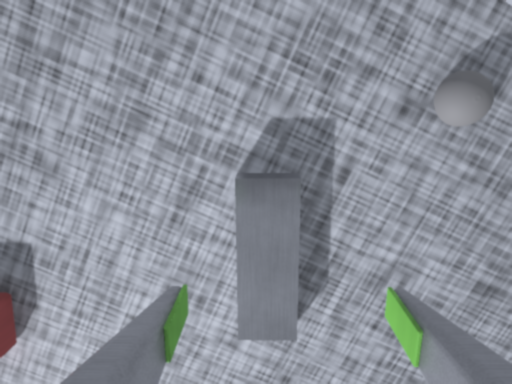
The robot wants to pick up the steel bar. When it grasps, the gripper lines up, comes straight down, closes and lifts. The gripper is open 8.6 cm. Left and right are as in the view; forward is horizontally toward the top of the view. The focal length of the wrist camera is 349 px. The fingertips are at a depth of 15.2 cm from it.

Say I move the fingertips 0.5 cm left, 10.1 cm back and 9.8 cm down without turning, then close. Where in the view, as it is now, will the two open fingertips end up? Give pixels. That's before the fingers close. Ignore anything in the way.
(214, 349) and (325, 350)

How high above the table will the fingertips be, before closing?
1.1 cm

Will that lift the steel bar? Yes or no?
No
